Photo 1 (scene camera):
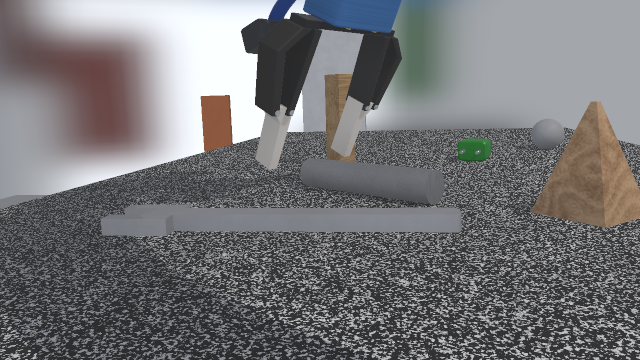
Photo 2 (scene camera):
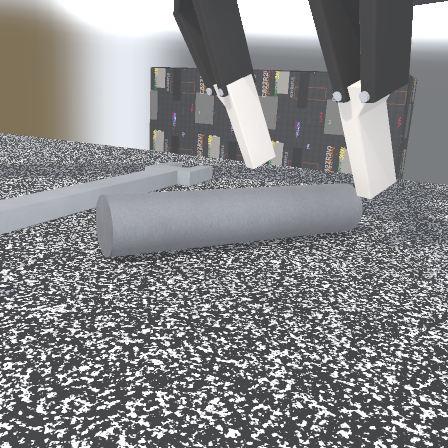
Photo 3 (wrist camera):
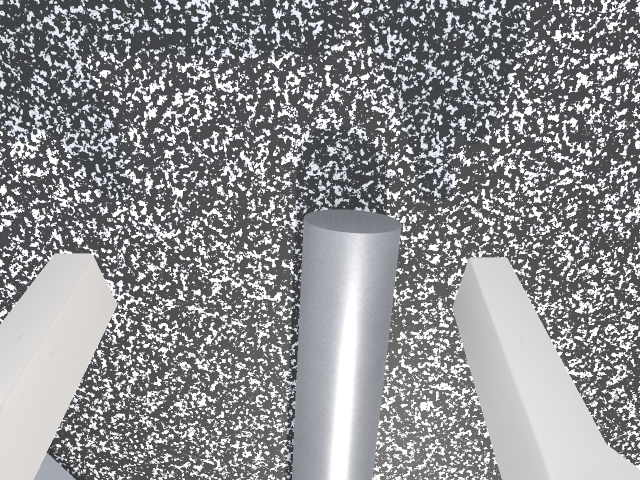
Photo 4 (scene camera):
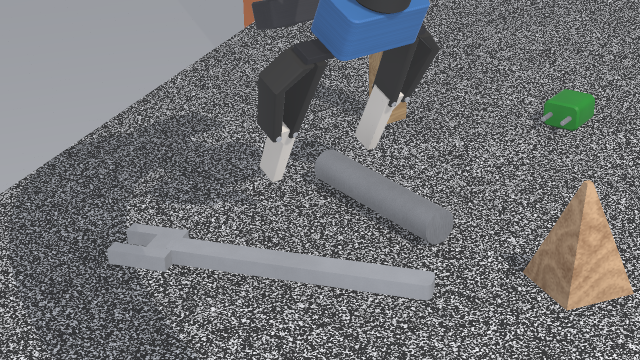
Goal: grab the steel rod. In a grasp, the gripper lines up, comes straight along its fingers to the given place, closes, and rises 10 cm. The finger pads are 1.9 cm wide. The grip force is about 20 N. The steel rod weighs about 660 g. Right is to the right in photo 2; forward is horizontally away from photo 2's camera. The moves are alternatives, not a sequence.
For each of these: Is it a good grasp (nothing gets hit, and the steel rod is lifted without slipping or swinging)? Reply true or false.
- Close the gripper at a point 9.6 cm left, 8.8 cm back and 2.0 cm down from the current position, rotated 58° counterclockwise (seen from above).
false
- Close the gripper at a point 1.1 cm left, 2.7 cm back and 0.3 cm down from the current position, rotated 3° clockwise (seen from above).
false
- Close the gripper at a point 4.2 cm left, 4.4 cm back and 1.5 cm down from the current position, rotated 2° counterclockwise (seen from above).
true
